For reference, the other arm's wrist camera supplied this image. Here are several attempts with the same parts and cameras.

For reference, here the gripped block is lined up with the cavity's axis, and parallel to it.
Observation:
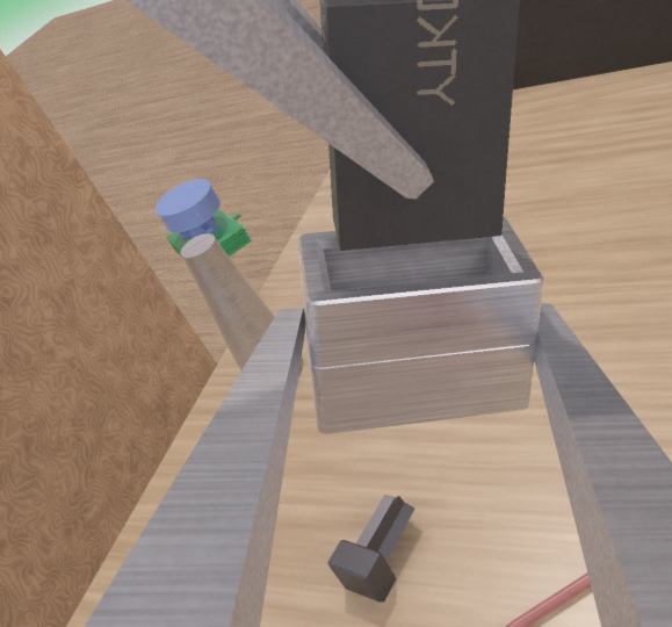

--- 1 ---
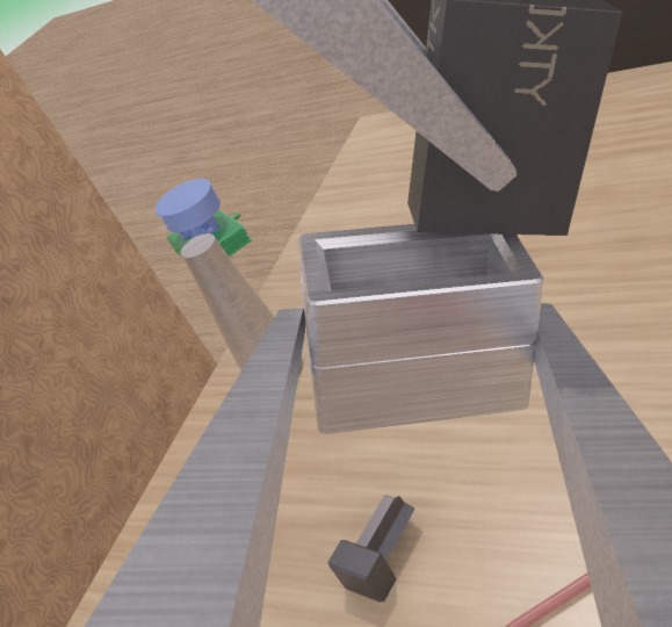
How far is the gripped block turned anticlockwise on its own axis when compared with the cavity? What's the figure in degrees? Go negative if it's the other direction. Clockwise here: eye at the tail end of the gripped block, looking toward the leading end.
-2
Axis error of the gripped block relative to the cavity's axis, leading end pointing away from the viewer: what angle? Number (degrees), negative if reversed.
-2
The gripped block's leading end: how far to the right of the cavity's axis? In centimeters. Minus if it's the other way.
1.03
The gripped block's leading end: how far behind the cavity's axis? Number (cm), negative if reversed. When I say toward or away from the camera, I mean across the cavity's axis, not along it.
0.72
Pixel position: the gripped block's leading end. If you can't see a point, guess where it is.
(485, 219)
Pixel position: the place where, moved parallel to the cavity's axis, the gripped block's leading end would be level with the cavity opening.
(485, 233)
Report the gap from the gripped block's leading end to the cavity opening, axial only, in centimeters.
0.23

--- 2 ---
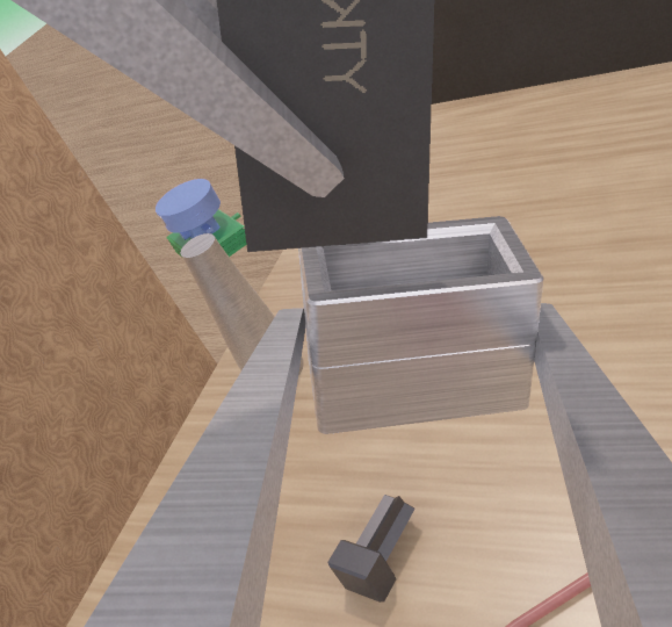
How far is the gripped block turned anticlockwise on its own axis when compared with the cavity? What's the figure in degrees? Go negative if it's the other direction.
-1
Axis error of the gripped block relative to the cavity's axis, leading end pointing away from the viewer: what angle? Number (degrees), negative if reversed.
1
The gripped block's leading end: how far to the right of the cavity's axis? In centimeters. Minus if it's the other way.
-1.10
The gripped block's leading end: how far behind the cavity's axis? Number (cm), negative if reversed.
-0.83
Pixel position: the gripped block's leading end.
(335, 228)
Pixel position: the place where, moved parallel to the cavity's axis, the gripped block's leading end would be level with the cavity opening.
(338, 287)
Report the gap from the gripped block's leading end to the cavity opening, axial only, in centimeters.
0.92

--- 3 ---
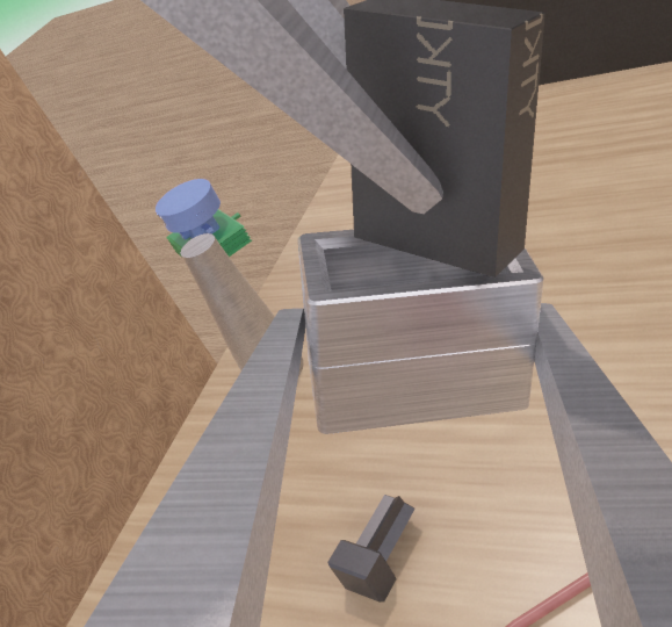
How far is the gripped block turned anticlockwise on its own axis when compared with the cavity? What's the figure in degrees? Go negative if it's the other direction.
-42
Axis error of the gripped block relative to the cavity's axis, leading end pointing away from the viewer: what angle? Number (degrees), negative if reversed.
-1
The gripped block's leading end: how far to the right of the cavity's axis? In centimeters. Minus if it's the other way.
0.32
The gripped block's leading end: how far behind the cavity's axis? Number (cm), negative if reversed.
-0.08
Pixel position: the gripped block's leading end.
(437, 243)
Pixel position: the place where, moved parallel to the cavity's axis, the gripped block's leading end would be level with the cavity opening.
(437, 258)
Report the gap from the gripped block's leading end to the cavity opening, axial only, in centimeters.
0.24

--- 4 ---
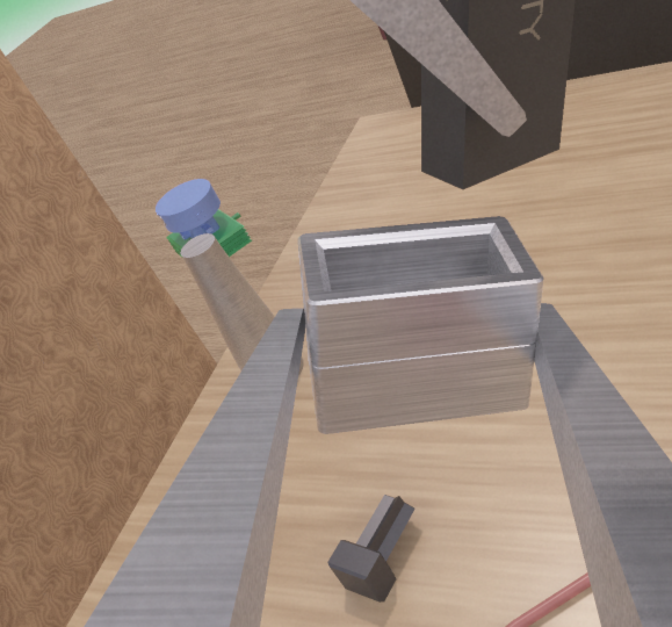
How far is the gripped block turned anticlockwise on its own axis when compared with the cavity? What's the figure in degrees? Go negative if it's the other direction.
31
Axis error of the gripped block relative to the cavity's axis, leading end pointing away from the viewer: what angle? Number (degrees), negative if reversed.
0
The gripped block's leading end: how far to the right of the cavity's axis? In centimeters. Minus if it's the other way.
1.12
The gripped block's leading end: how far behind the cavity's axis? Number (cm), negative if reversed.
2.11
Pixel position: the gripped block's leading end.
(491, 160)
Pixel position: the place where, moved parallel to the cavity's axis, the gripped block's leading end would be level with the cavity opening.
(489, 193)
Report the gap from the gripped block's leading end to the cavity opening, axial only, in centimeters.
0.59

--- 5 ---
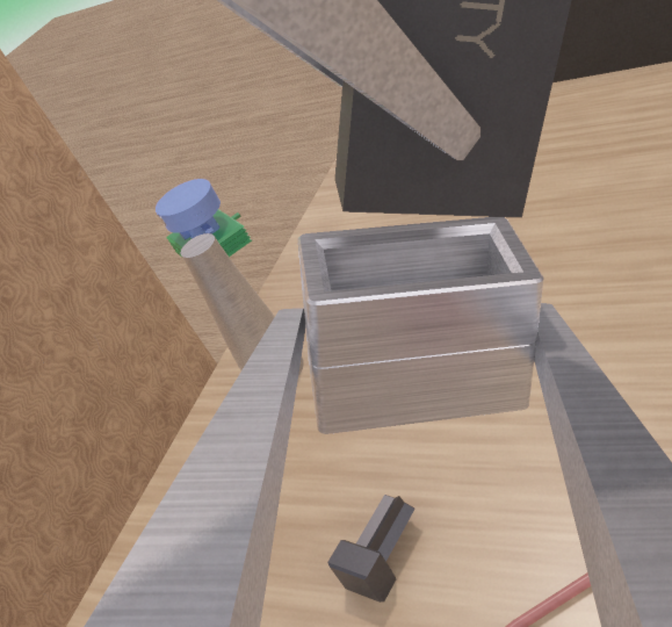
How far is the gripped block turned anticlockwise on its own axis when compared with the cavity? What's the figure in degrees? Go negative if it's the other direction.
0
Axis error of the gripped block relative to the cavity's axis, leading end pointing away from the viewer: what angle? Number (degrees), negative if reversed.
-2
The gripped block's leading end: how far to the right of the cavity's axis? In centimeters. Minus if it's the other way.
0.15
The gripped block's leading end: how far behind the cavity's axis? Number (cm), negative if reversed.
-0.84
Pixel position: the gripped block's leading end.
(426, 199)
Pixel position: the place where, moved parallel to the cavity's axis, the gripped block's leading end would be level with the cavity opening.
(425, 286)
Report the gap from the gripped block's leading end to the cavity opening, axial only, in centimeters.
1.32

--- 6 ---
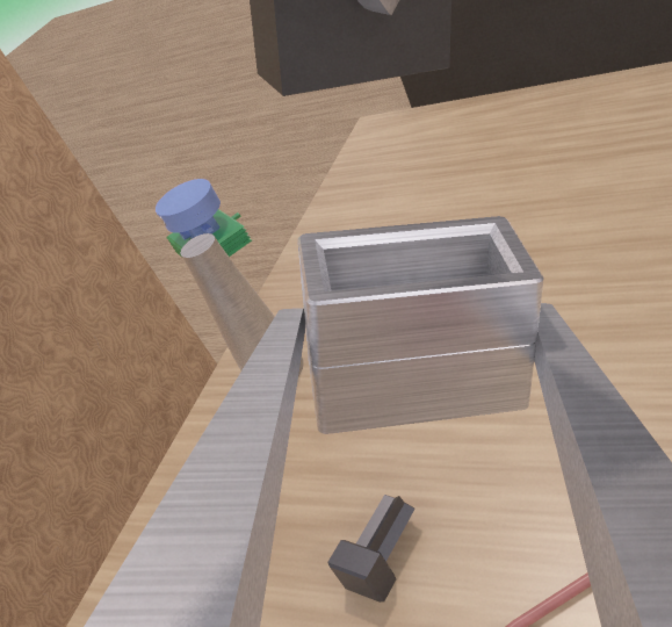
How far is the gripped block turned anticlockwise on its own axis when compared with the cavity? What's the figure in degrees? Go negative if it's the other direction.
17
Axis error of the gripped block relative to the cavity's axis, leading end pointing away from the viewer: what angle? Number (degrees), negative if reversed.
0
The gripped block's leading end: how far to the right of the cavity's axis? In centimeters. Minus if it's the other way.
-0.80
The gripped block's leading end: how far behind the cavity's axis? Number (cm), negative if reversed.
0.09
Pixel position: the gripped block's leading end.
(354, 71)
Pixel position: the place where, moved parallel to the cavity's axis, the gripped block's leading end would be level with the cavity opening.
(361, 252)
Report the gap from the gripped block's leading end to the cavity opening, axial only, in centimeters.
2.67
